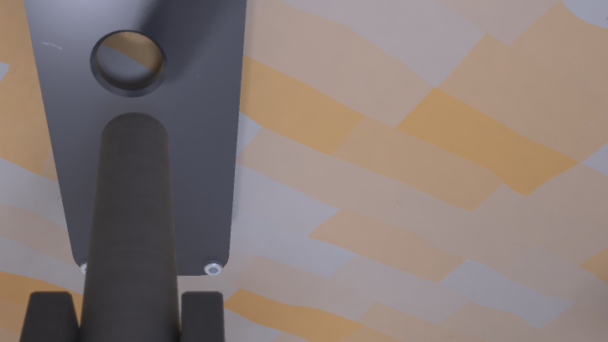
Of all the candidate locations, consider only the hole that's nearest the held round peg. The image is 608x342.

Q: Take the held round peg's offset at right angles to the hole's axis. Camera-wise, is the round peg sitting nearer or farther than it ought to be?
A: farther

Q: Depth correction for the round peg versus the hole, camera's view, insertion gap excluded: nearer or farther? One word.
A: nearer

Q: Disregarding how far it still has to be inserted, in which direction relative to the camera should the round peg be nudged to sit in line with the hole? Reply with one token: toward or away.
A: toward

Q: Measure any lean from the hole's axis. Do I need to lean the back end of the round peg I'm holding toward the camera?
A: No.

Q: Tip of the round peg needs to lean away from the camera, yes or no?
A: No

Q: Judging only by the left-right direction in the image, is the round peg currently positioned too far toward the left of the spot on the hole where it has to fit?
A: No

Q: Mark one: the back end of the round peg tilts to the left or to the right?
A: right
